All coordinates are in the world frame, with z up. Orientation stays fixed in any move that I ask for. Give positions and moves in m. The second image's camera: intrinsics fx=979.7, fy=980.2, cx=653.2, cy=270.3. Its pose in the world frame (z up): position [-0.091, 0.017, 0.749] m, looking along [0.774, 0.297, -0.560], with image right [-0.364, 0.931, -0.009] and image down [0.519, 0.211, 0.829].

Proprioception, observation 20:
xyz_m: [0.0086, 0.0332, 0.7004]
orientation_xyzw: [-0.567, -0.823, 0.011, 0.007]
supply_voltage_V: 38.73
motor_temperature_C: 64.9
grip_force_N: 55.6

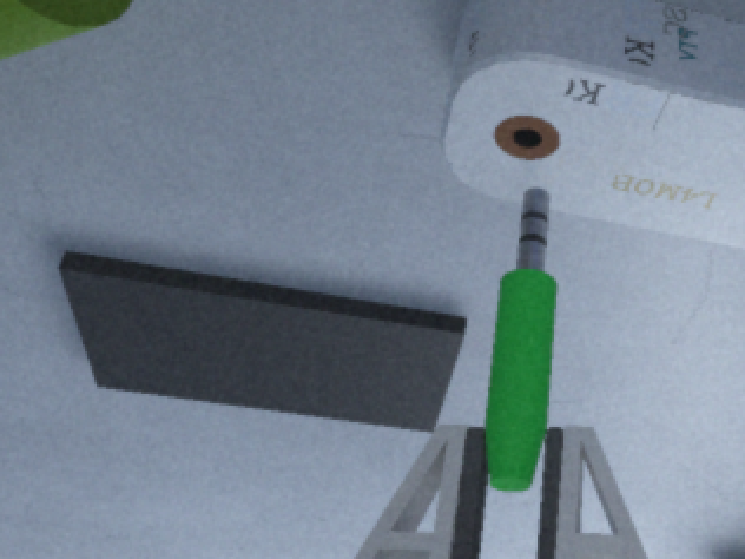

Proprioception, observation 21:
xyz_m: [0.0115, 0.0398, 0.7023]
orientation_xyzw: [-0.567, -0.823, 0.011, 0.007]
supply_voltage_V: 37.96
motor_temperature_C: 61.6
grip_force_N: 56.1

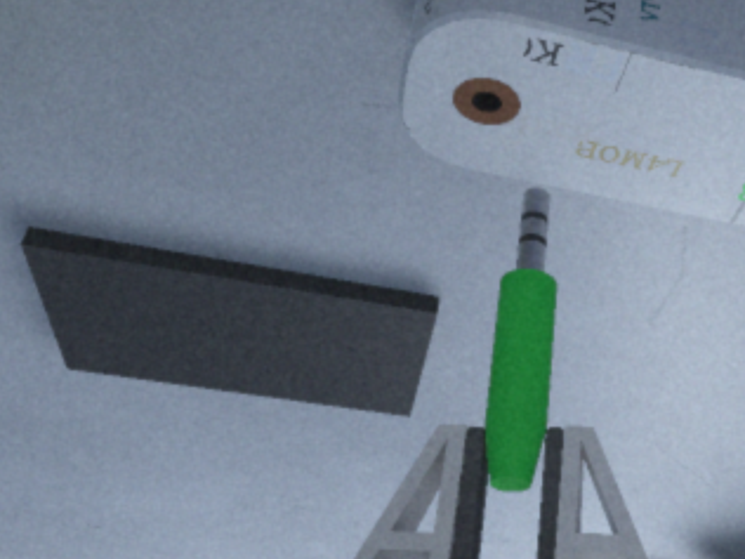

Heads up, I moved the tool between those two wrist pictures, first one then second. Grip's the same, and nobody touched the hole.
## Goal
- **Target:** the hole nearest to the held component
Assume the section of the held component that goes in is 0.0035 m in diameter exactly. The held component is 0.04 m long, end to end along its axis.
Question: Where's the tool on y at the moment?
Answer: 0.0398 m
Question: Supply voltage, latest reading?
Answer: 37.96 V
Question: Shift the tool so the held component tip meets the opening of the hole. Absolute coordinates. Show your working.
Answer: Now at [0.0115, 0.0398, 0.7023]
Move by [-0.0010, -0.0083, -0.0124]
x: 0.0115 - 0.0010 = 0.0105
y: 0.0398 - 0.0083 = 0.0315
z: 0.7023 - 0.0124 = 0.6899
=> [0.0105, 0.0315, 0.6899]
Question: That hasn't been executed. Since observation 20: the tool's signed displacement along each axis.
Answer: [0.0029, 0.0066, 0.0019]
